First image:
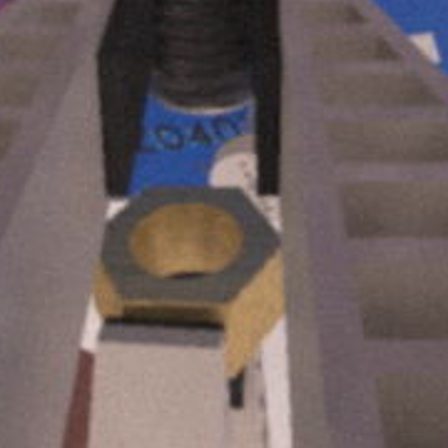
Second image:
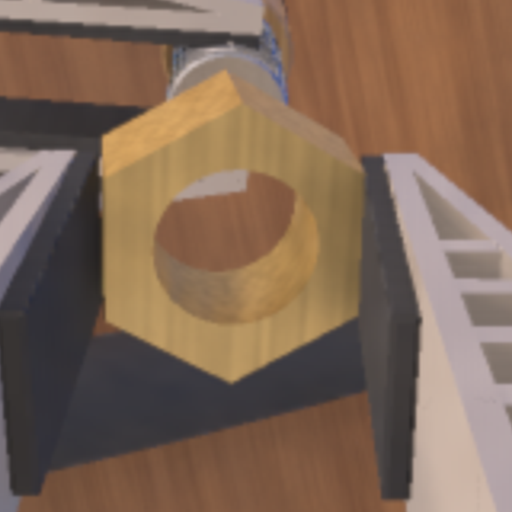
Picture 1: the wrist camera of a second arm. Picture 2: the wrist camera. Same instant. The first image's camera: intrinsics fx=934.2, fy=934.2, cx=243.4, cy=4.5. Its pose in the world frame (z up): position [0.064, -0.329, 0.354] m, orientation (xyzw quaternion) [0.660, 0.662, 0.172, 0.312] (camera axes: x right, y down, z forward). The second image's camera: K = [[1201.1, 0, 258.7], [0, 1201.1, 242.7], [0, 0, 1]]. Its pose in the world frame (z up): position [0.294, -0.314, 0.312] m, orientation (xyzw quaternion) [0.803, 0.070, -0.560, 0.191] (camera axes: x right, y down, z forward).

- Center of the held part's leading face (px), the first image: [186, 239]
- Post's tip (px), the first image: [205, 90]
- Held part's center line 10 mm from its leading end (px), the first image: [189, 290]
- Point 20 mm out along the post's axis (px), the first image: [207, 215]
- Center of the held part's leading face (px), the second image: [220, 202]
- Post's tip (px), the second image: [227, 113]
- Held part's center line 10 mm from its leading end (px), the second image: [231, 236]
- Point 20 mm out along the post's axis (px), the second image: [228, 164]
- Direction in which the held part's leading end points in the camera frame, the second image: [-0.14, -0.37, 0.92]
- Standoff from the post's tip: 23.7 mm
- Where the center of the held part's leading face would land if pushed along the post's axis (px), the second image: [221, 136]
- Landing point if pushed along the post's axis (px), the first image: [182, 92]
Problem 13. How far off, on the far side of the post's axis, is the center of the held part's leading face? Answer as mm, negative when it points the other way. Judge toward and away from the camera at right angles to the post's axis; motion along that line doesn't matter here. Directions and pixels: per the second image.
3.0
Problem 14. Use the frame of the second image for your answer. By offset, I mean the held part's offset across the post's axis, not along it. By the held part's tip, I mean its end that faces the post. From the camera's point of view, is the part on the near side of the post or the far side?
The far side.
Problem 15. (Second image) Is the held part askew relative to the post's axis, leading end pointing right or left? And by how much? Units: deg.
Left, 7°
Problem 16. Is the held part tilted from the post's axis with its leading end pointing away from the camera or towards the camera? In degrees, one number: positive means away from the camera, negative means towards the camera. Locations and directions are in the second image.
1
